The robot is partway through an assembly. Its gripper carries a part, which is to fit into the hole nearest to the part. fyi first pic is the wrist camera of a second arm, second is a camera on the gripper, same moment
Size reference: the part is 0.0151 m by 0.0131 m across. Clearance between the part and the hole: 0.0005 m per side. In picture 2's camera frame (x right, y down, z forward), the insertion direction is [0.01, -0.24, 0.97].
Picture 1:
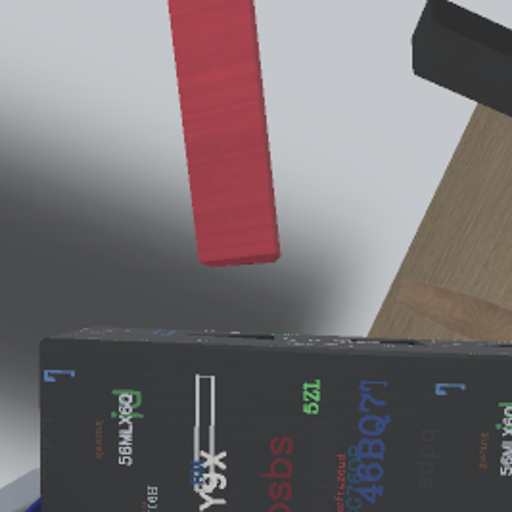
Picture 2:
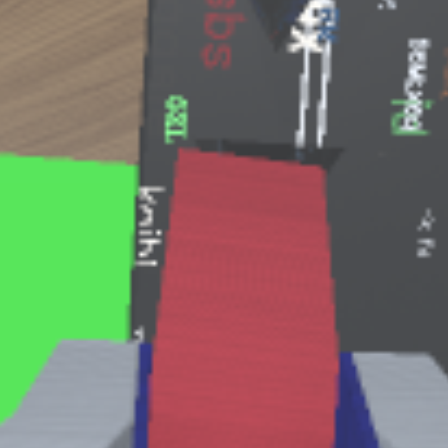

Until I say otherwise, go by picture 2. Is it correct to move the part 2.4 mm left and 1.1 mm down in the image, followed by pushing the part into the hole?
Not yet. That move goes the wrong way. Tilt the part's tail end 7.7° up in the image, pivoting on its leading end. Twist it 3.6° counterclockwise, as seen from its tail end. Shift the part 2.4 mm right and 1.1 mm down in the image. Then guide it straight in.
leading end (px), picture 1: (252, 263)
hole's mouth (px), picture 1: (244, 336)
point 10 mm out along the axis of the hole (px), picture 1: (245, 274)
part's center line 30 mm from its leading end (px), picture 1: (231, 72)
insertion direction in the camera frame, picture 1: [-0.04, 0.99, 0.17]
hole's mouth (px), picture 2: (265, 186)
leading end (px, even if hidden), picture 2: (245, 194)
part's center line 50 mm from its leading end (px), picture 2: (240, 371)
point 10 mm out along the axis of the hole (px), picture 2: (267, 202)
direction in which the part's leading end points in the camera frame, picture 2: [0.03, -0.37, 0.93]
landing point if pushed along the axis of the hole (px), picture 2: (244, 176)
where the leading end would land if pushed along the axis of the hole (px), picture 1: (250, 335)
